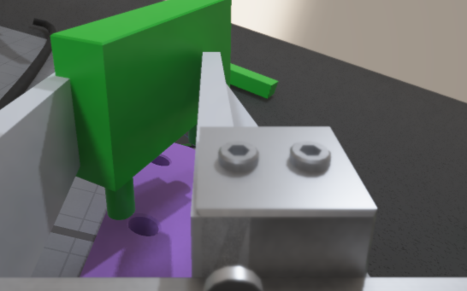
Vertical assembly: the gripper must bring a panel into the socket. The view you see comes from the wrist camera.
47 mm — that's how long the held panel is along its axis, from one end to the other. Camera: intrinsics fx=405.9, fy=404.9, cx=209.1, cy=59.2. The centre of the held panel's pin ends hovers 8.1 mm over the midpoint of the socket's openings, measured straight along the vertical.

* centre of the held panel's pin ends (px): x=165, y=172
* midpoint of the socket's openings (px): x=152, y=186
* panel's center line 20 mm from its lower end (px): x=162, y=109
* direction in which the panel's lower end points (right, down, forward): [0.00, 0.95, 0.33]
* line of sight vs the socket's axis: 61.1°
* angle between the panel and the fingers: 90.0°
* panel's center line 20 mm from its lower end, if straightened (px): x=185, y=108
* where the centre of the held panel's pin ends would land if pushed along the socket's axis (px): x=157, y=196
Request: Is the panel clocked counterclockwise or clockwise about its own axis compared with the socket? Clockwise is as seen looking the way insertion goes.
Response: clockwise
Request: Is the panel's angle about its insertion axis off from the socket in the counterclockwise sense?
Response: No.
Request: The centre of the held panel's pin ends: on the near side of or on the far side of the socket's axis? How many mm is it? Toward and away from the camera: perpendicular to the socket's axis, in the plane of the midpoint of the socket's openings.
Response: 4.7 mm to the near side
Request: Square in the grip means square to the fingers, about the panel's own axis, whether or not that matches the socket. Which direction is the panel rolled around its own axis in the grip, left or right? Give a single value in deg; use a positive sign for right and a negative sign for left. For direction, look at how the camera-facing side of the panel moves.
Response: -28.3
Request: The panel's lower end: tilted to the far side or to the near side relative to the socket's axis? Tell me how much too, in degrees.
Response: 9.3° to the far side
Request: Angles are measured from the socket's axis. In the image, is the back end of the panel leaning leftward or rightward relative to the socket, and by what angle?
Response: Leftward, 16.8°
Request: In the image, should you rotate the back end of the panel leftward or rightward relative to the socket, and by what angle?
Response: Rightward, 16.8°
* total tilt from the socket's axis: 19.1°
